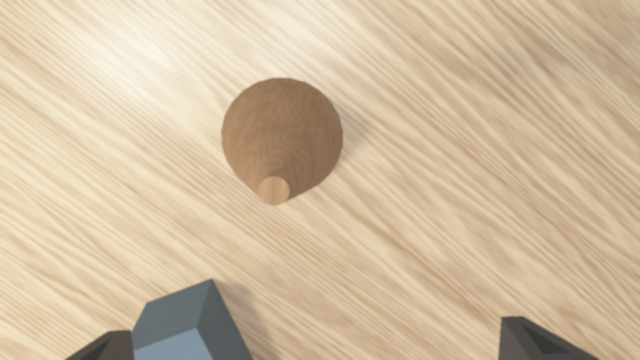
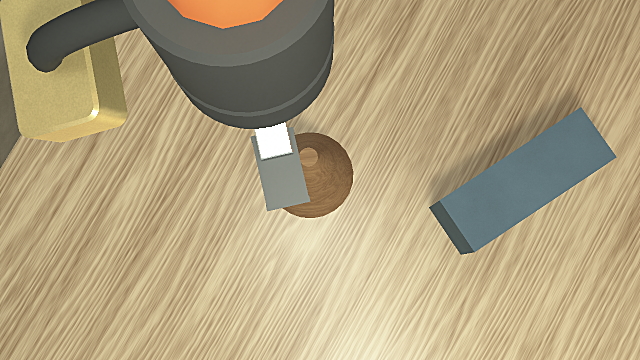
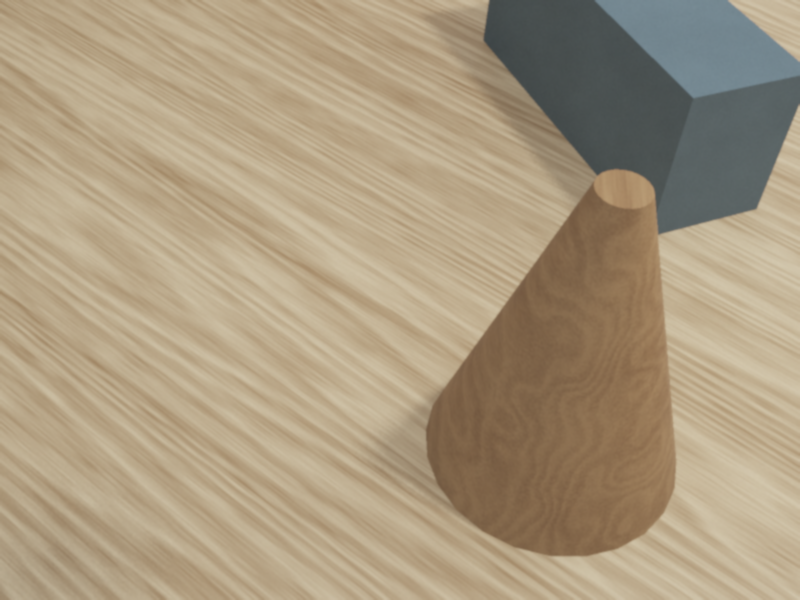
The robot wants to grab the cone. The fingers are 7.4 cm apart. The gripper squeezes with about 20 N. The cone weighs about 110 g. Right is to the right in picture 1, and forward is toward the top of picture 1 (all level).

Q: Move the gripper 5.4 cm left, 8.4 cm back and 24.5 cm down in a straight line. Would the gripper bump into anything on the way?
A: No.
